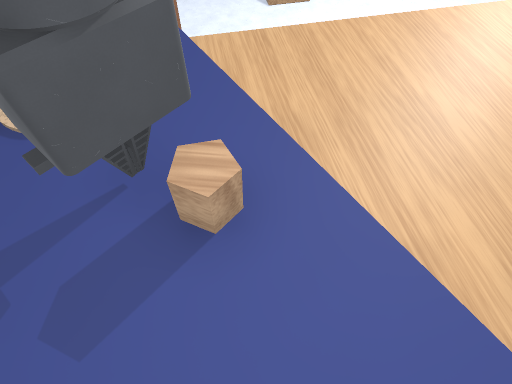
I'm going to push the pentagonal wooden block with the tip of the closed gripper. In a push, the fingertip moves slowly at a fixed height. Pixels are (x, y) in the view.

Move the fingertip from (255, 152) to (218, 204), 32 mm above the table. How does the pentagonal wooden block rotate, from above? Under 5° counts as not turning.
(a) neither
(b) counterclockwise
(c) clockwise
c
